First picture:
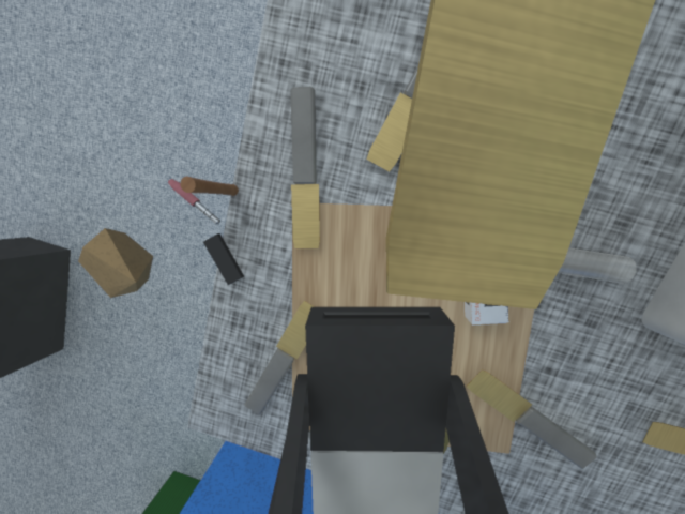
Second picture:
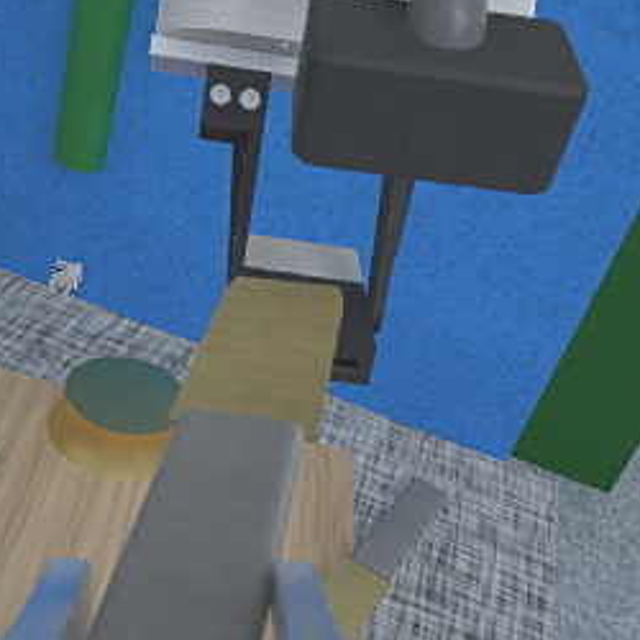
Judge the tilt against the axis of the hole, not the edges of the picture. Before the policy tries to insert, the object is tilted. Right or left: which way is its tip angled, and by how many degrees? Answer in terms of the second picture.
Right, 8.8 degrees
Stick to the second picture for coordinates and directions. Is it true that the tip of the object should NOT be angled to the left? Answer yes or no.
no
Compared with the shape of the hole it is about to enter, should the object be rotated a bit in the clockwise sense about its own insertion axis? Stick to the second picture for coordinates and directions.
Yes
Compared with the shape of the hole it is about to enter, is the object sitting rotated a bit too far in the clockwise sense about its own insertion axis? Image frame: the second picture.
No
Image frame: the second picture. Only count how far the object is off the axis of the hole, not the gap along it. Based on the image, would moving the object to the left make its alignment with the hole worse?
Yes
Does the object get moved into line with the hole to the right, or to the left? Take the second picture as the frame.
right
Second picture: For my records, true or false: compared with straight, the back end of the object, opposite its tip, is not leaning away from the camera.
True
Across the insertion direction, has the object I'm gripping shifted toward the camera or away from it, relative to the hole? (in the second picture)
It has shifted toward the camera.
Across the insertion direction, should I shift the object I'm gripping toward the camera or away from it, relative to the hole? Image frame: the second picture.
I should shift it away from the camera.
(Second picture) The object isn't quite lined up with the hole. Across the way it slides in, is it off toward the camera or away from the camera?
toward
